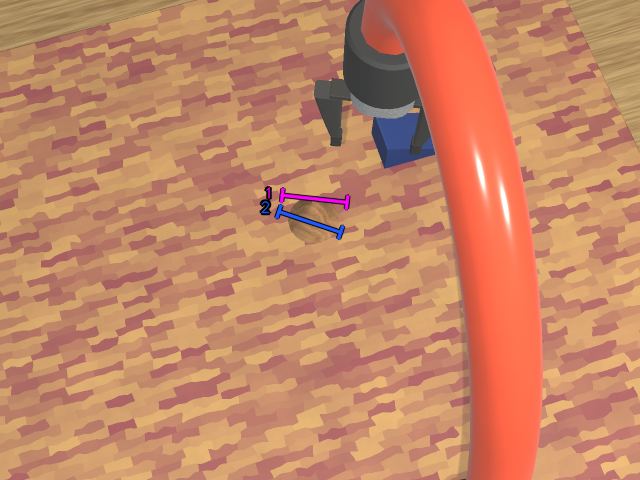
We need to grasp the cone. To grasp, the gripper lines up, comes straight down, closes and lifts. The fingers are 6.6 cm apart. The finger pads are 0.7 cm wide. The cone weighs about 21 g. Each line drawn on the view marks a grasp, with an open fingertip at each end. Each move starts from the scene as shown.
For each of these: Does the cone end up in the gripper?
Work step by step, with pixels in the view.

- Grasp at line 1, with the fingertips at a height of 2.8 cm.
Open fingertips: (282, 195) and (347, 202)
Way in: clear.
The fingers overlap it by 0.7 cm from their tips.
They meet a corner or a slope.
That's too steep for friction to hold.
Answer: No

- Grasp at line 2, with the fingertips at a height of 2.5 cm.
Open fingertips: (278, 211) and (340, 232)
Way in: clear.
The fingers overlap it by 0.6 cm from their tips.
They meet a corner or a slope.
That's too steep for friction to hold.
Answer: No
